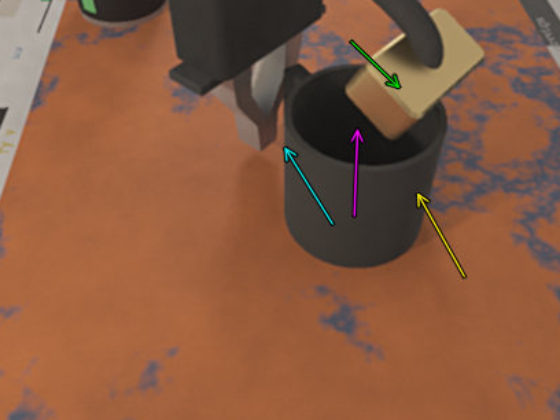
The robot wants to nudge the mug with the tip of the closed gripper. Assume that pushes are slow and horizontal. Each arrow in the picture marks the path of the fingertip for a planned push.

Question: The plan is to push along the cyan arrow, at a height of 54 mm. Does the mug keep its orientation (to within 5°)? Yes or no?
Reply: No
